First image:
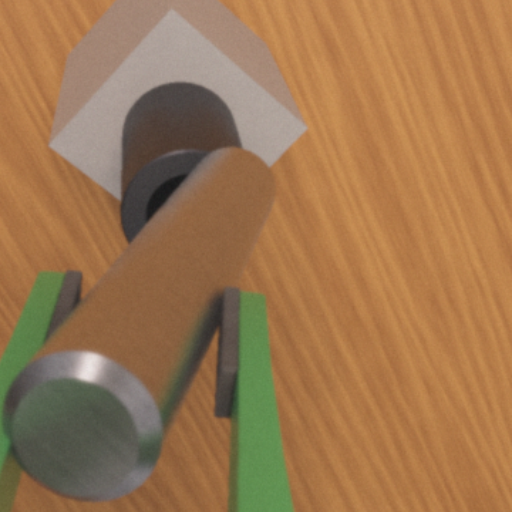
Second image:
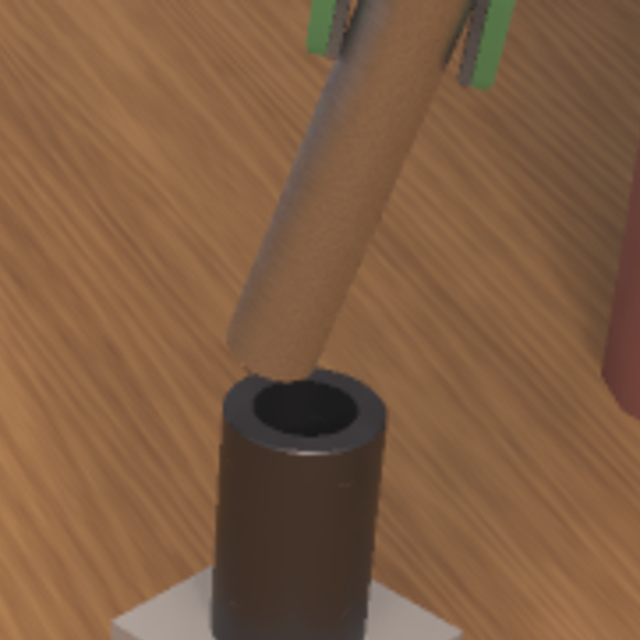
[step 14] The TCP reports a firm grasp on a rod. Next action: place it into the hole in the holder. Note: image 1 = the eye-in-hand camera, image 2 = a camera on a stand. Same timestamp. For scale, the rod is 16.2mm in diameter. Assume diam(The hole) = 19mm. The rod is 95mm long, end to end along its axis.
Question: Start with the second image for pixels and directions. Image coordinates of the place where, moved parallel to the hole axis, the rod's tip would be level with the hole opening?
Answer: (261, 448)
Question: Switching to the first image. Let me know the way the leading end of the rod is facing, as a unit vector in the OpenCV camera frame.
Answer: [0.14, -0.25, 0.96]
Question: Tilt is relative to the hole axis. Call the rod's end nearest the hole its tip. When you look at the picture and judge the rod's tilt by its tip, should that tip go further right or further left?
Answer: The tip should go further left.
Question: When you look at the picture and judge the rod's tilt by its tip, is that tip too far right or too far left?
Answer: The tip is too far right.
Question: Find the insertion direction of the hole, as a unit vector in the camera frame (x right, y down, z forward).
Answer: [-0.12, -0.39, 0.91]
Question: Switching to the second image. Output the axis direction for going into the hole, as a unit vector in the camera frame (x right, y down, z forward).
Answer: [-0.05, 0.76, 0.65]
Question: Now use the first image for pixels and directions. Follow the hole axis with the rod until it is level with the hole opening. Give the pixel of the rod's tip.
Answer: (226, 152)
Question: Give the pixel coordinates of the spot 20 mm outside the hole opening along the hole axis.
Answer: (196, 258)
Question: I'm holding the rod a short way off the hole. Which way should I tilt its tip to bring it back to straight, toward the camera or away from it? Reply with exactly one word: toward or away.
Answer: toward
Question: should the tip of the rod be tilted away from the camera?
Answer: no
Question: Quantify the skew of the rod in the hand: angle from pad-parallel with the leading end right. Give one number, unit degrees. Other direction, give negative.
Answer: 10
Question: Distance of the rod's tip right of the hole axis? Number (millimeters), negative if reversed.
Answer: 9.8
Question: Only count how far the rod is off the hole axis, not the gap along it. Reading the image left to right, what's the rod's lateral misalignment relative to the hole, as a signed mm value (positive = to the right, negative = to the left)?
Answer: +9.8 mm
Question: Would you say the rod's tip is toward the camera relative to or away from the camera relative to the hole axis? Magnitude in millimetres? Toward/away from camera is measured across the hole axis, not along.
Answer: 12.6 mm toward
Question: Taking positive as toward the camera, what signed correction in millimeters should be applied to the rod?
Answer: -12.6 mm
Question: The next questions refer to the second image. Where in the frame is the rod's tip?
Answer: (268, 356)
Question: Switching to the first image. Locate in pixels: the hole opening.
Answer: (190, 214)
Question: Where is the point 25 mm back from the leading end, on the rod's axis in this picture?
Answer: (210, 225)
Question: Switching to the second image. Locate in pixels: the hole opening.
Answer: (305, 408)
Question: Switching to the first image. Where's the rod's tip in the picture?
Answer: (235, 186)
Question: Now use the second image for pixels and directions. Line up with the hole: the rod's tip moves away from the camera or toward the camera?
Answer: away
